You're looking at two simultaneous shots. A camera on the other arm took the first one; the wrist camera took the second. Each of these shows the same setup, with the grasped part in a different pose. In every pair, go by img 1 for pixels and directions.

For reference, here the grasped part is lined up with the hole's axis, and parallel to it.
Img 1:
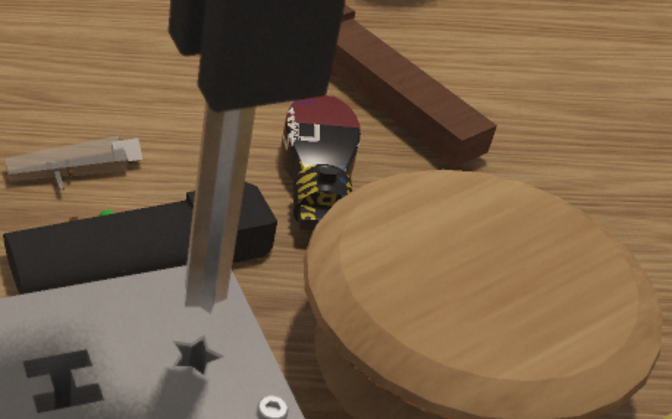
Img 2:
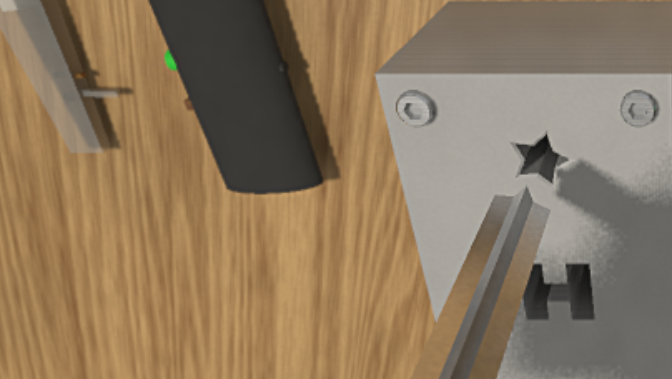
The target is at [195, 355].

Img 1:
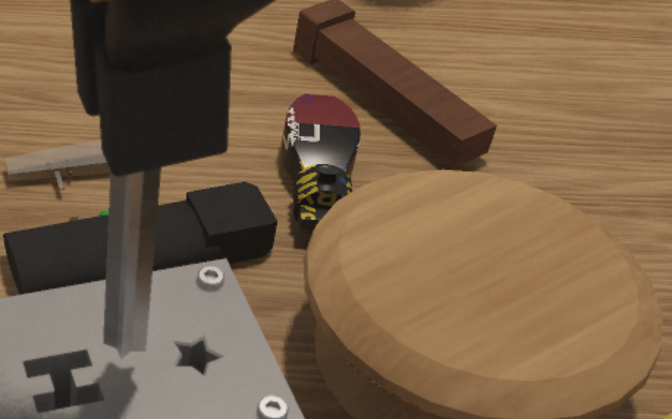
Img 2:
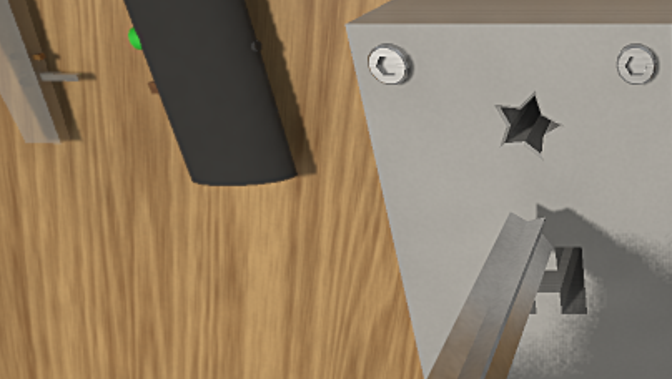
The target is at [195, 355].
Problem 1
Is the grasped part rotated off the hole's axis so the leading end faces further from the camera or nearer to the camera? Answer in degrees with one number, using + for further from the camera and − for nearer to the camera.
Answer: 0
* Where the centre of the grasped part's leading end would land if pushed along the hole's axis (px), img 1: [124, 367]
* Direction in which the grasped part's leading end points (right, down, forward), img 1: [0.00, 0.71, 0.70]
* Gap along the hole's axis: 7.1 mm

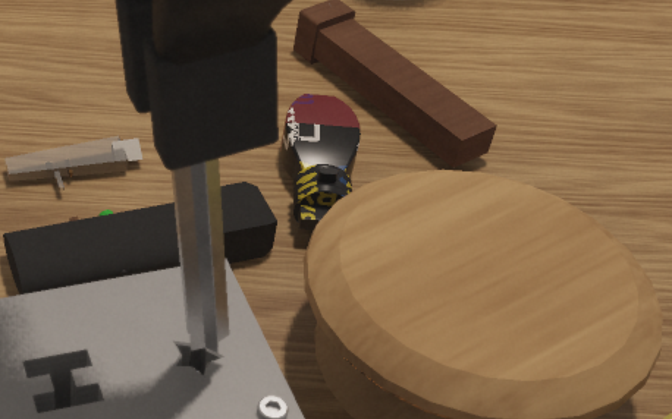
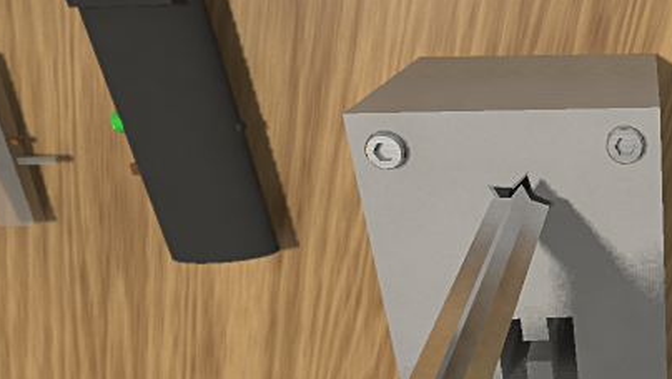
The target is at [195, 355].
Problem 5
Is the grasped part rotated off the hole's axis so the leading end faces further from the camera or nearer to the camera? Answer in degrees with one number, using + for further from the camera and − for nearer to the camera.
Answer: 0
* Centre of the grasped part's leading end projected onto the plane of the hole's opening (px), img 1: [204, 357]
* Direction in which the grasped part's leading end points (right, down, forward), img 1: [0.14, 0.73, 0.67]
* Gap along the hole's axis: 5.5 mm
